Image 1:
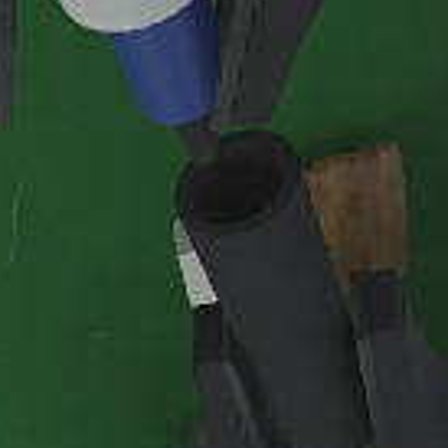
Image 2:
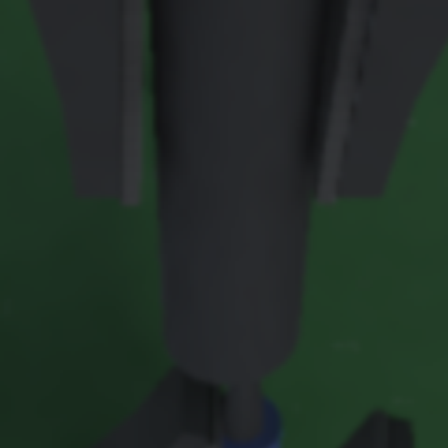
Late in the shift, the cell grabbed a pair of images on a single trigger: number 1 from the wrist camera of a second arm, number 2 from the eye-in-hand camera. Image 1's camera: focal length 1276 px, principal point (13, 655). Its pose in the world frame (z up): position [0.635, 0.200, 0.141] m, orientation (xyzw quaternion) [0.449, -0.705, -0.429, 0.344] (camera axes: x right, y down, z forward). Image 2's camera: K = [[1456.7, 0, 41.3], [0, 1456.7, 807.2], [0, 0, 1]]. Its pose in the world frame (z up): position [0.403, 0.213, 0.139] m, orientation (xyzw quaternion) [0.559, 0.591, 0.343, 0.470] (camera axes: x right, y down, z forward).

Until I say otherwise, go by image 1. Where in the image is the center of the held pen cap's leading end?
(235, 182)
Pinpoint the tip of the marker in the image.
(206, 153)
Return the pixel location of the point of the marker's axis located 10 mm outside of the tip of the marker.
(226, 214)
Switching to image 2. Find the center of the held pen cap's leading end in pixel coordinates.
(231, 330)
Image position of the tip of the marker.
(246, 368)
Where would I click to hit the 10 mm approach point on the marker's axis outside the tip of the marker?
(253, 304)
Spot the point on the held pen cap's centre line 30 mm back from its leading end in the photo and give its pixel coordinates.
(236, 87)
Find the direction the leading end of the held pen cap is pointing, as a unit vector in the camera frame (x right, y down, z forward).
[0.11, 0.35, 0.93]
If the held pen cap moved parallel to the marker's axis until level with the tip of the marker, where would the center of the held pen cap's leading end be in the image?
(228, 365)
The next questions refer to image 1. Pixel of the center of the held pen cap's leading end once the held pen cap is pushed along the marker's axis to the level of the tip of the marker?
(224, 146)
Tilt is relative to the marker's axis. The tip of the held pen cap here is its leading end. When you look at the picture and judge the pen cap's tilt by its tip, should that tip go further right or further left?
The tip should go further right.
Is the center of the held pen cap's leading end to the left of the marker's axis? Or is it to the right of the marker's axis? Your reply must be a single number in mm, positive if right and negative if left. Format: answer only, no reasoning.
+2.0
